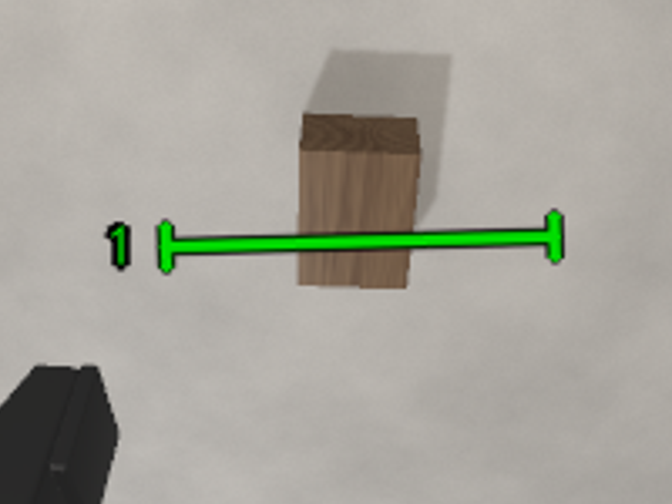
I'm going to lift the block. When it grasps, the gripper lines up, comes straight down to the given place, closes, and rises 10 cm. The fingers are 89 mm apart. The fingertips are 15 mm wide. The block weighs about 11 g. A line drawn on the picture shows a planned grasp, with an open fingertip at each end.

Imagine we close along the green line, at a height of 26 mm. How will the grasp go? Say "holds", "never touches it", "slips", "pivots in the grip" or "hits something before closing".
never touches it
